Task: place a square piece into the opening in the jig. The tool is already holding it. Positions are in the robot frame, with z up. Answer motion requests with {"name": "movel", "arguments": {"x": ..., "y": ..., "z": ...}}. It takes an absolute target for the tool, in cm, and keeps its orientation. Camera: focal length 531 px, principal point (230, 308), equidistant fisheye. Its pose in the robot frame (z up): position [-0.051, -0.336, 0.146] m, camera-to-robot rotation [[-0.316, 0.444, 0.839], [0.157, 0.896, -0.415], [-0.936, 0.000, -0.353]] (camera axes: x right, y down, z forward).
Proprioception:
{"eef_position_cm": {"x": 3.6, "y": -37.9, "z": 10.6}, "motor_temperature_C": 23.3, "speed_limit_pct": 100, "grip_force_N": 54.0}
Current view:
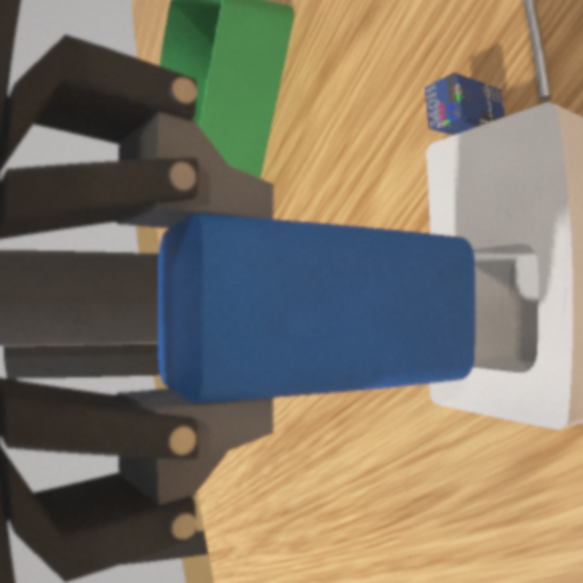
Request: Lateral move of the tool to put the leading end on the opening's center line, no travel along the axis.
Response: {"name": "movel", "arguments": {"x": 3.6, "y": -37.9, "z": 10.6}}
